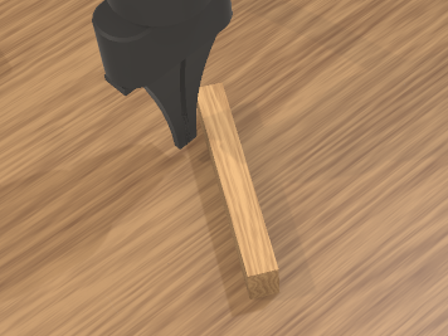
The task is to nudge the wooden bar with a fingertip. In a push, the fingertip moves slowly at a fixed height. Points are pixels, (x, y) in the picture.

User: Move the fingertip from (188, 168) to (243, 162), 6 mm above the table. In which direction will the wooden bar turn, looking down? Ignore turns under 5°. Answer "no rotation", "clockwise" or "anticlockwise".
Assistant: clockwise
